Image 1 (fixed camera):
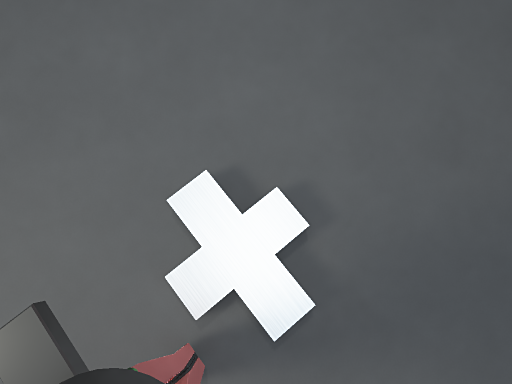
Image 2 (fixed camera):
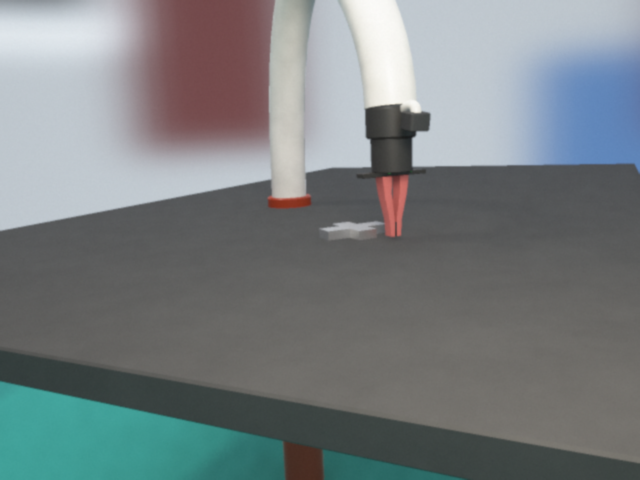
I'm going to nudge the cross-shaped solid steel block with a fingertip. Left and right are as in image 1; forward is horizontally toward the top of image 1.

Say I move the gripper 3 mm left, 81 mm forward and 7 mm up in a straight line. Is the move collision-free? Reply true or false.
false
